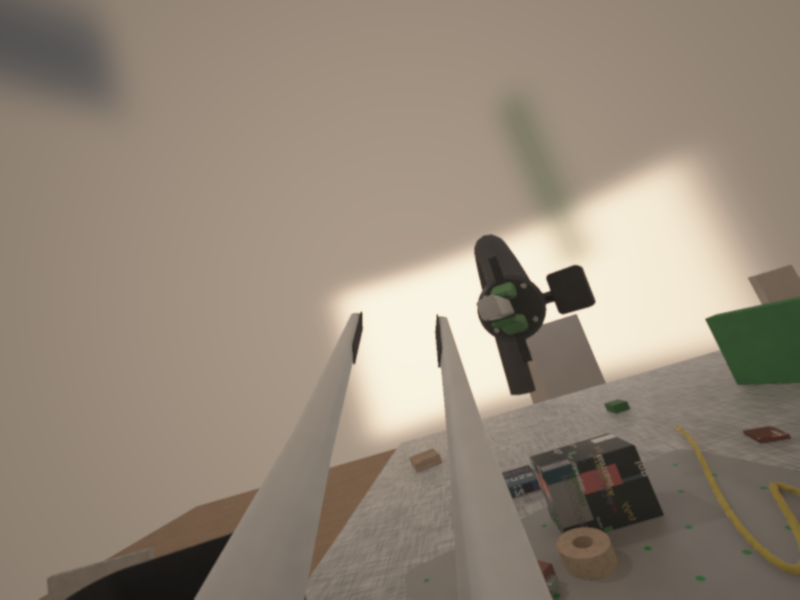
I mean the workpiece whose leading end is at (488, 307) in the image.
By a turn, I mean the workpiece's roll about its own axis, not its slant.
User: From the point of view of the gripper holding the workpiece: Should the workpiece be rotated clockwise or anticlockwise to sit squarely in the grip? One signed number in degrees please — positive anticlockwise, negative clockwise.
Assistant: +4.4
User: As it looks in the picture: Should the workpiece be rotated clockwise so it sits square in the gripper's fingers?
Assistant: yes
